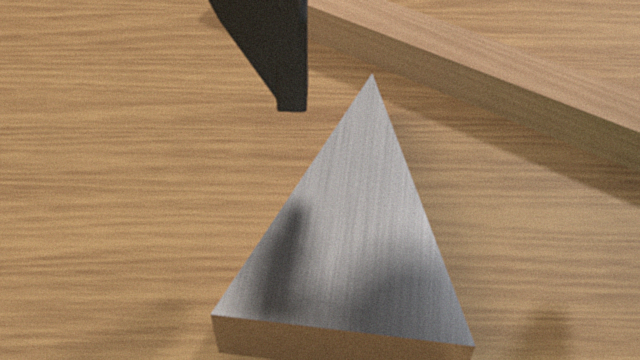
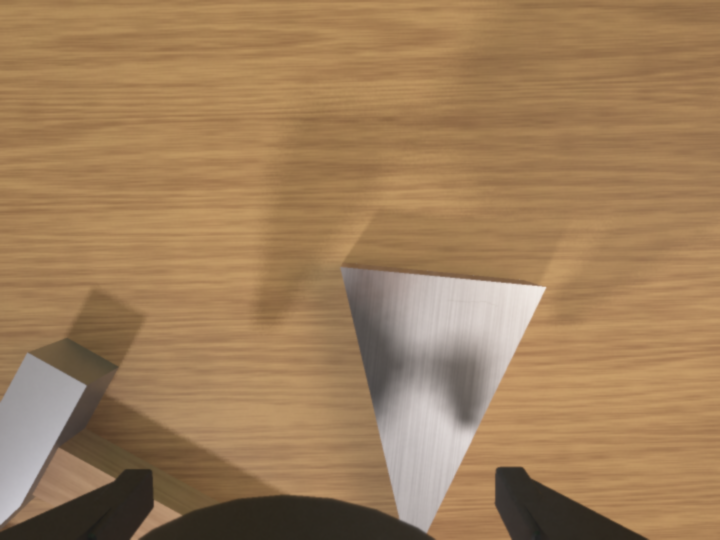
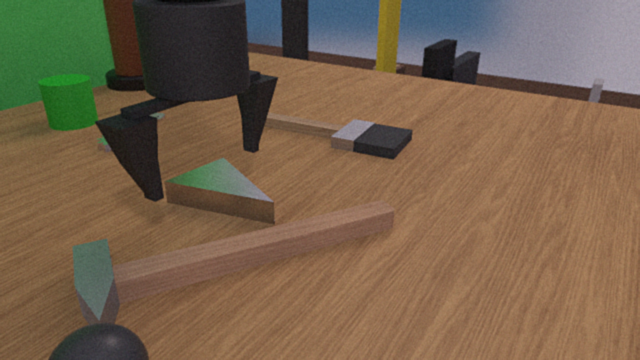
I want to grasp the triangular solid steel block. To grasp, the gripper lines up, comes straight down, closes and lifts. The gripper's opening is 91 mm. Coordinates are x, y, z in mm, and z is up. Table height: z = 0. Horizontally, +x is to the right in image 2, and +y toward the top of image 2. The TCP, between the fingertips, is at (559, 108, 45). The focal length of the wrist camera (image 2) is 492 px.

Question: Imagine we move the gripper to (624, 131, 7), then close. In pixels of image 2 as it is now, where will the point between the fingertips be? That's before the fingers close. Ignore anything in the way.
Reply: (522, 363)

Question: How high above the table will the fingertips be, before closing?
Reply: 7 mm

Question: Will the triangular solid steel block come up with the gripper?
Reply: No
